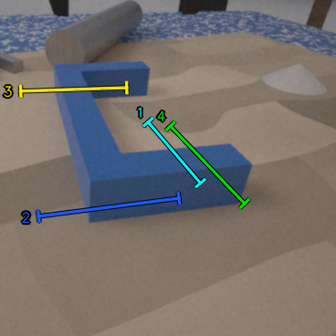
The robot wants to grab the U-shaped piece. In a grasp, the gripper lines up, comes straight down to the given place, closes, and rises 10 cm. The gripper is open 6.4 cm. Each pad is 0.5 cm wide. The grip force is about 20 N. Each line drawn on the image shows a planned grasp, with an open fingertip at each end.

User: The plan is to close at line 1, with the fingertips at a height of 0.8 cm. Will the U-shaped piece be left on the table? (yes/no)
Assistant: yes
